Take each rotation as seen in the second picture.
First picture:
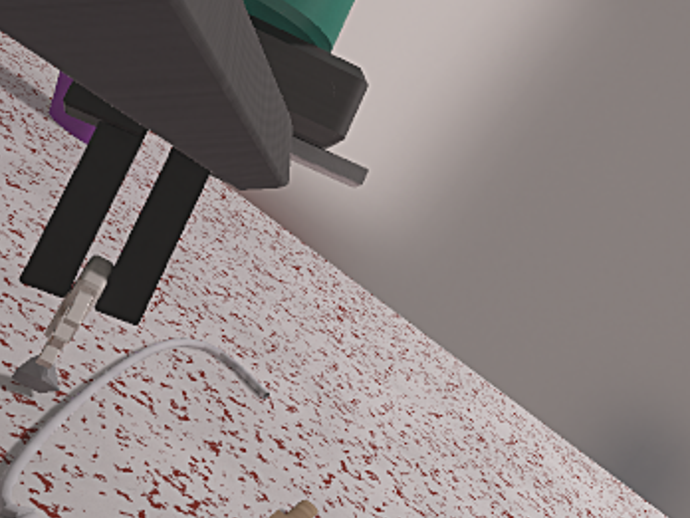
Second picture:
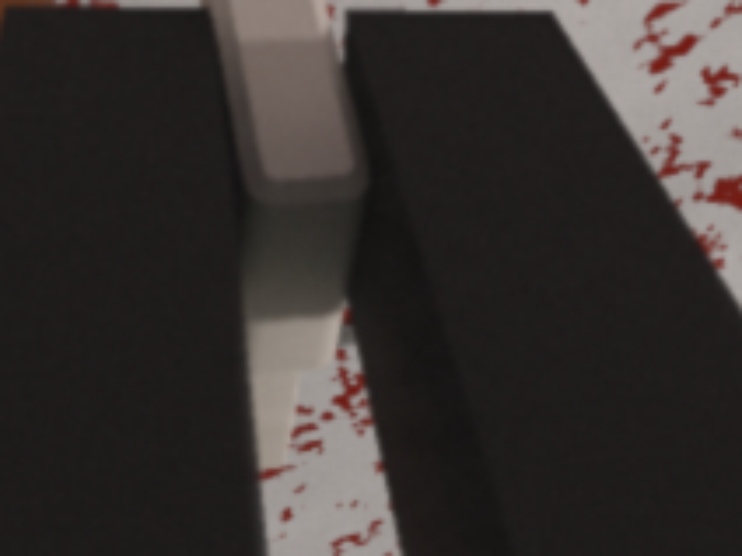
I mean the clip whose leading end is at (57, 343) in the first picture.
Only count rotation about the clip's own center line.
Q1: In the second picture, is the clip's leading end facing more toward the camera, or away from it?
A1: away
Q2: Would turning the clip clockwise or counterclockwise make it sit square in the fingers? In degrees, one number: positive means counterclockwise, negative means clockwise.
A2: -6
